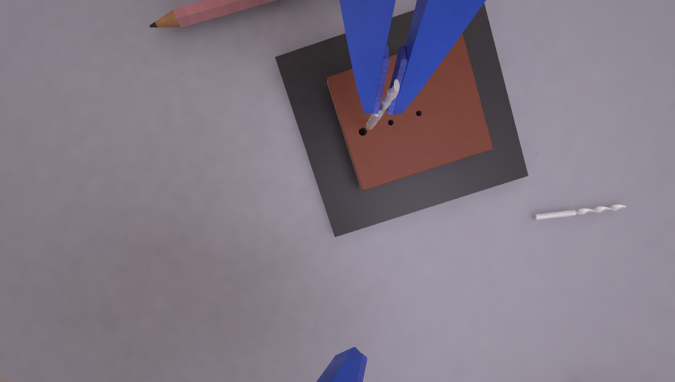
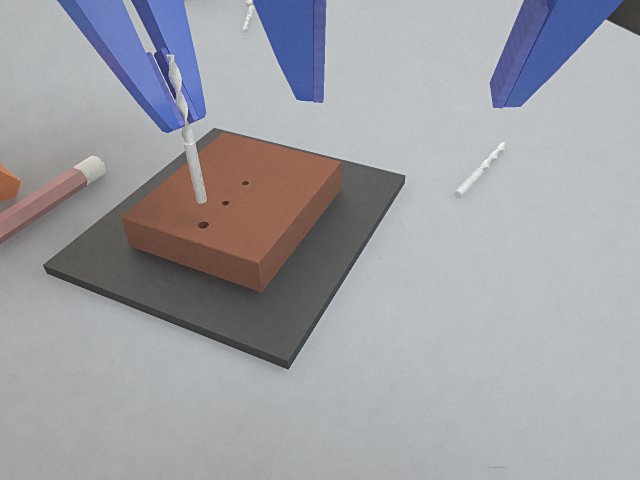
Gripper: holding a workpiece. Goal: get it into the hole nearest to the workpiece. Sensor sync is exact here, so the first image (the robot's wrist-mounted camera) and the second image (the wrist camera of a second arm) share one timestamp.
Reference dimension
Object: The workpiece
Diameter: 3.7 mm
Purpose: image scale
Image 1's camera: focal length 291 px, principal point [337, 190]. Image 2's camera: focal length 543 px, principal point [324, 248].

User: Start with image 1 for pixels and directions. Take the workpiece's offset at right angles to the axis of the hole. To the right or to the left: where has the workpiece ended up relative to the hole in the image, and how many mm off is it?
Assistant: To the right, 2.4 mm

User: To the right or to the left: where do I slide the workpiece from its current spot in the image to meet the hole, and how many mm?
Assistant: To the left, 2.4 mm

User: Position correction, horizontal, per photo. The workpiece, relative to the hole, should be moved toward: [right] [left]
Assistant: Left

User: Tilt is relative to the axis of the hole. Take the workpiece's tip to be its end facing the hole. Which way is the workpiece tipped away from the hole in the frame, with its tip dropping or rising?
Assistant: dropping

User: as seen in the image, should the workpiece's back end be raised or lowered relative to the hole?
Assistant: it should be lowered.

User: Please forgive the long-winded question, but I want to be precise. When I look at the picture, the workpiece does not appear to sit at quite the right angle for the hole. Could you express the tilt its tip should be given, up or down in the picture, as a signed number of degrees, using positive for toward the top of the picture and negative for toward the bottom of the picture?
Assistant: +6°

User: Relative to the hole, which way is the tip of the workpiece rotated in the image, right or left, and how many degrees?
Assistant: Left, 2 degrees

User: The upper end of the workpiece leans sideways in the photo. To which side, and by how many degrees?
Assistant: Right, 2°

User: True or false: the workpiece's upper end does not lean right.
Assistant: false

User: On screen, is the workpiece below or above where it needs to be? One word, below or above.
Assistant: above

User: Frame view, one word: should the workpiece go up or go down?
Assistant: down

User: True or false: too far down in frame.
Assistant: False
